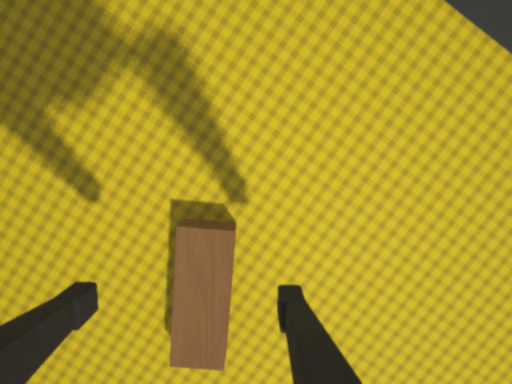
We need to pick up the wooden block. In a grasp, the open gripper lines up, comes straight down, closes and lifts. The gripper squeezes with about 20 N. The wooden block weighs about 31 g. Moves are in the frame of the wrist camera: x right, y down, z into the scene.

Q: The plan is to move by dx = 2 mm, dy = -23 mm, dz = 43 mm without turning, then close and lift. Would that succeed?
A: Yes

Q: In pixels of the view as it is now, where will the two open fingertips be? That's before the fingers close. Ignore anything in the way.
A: (141, 229) and (275, 231)

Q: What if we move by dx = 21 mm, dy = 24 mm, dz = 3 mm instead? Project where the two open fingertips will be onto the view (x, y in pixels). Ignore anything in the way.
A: (151, 350) and (325, 352)
